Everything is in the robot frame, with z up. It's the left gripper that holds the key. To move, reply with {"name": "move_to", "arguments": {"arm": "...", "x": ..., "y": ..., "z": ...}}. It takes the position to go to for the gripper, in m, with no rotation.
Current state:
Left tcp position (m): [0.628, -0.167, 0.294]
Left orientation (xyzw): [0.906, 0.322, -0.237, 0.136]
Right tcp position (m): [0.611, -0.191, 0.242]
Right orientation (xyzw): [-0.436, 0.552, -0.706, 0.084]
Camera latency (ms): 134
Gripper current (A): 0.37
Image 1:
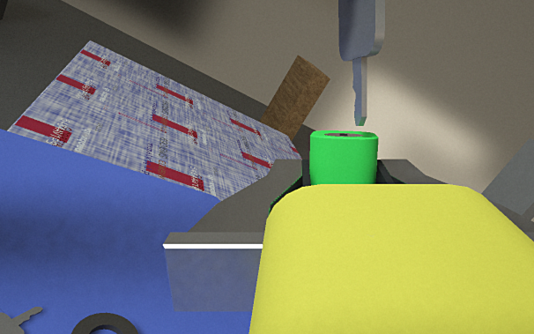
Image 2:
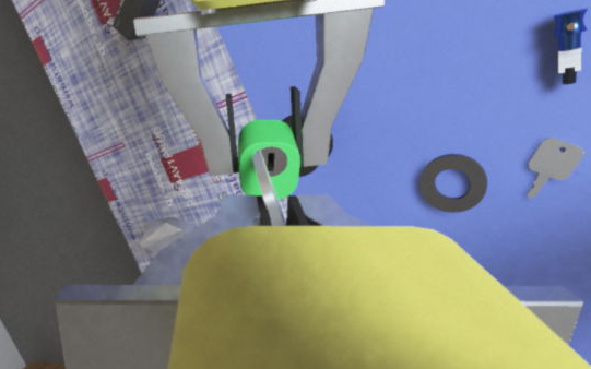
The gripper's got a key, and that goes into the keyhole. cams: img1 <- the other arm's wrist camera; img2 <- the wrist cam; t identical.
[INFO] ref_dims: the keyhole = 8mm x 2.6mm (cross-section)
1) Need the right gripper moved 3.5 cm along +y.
{"name": "move_to", "arguments": {"arm": "right", "x": 0.611, "y": -0.156, "z": 0.242}}
